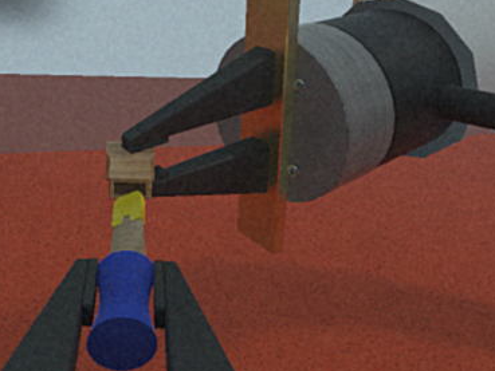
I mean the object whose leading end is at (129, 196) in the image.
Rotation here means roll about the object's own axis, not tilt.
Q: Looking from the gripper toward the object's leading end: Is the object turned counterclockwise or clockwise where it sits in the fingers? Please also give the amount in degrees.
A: counterclockwise, 24°

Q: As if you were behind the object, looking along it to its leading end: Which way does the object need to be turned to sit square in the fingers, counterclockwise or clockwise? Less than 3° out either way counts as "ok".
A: clockwise

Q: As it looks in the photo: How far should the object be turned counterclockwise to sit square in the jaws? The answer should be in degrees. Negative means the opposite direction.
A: -24
